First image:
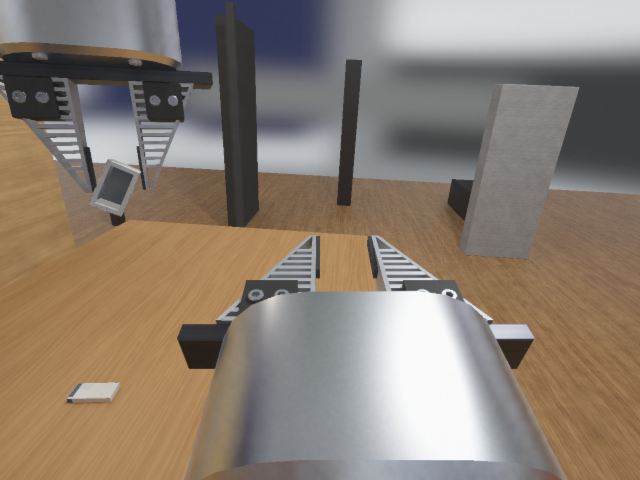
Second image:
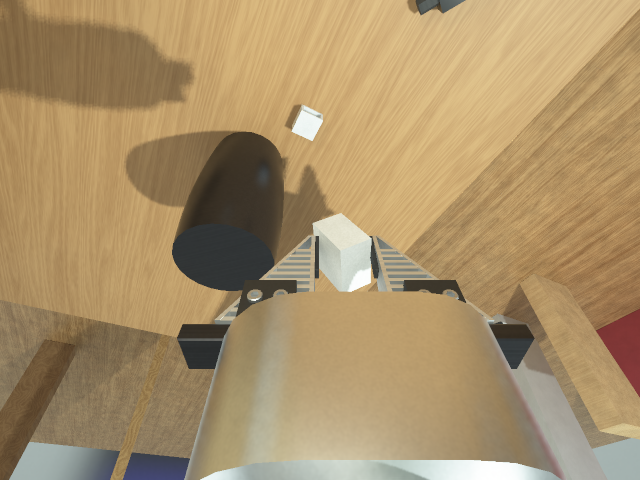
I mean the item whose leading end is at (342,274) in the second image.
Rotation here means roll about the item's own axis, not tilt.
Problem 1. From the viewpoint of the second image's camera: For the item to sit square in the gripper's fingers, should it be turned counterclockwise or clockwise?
Clockwise
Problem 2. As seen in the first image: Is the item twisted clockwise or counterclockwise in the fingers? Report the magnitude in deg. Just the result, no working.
Clockwise, 28°
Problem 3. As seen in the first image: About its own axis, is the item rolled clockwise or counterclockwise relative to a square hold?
Clockwise
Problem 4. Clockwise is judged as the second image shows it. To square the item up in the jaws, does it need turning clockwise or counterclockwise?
Clockwise
